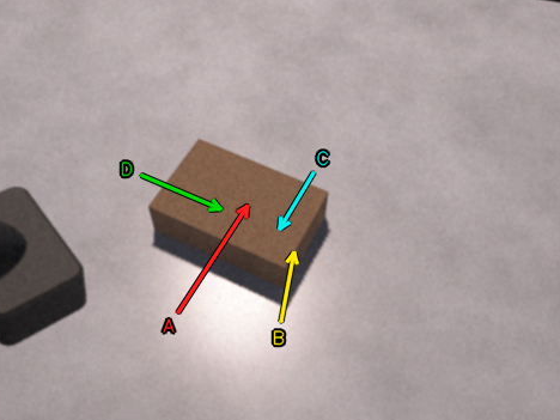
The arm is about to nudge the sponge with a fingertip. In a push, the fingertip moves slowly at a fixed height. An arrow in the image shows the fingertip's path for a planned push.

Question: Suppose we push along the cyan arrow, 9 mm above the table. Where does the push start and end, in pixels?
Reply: From [313, 173] to [279, 228]

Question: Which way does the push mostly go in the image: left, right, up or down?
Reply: down

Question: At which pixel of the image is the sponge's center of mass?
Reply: [239, 210]

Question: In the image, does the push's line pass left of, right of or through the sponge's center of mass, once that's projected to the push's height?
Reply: Right of it

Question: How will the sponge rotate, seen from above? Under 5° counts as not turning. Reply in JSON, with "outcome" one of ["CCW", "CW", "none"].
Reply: {"outcome": "CW"}
